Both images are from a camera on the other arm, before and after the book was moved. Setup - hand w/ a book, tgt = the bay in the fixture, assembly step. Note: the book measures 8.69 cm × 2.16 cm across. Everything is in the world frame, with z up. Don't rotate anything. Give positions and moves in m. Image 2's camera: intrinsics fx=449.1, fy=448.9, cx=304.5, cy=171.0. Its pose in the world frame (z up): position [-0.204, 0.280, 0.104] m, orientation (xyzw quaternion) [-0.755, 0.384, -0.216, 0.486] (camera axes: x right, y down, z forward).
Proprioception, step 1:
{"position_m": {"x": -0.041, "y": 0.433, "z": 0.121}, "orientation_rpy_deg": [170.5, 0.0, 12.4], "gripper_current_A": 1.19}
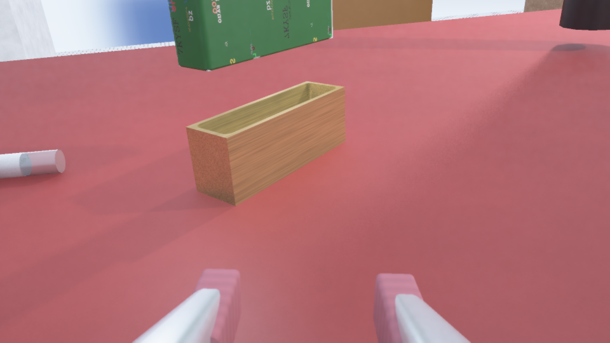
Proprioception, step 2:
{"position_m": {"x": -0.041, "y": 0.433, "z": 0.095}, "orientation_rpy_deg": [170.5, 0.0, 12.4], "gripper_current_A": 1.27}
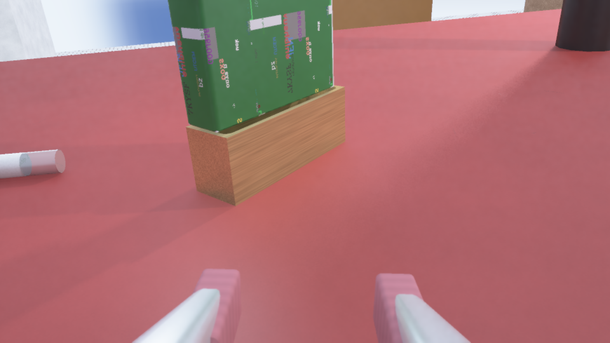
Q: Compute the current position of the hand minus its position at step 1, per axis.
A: {"x": 0.000, "y": 0.000, "z": -0.026}
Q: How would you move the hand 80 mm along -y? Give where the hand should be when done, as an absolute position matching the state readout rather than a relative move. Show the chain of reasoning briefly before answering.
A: Now at {"x": -0.041, "y": 0.433, "z": 0.095}
Move by {"x": 0.000, "y": -0.080, "z": 0.000}
x: -0.041 + 0.000 = -0.041
y: 0.433 - 0.080 = 0.353
z: 0.095 + 0.000 = 0.095
Answer: {"x": -0.041, "y": 0.353, "z": 0.095}
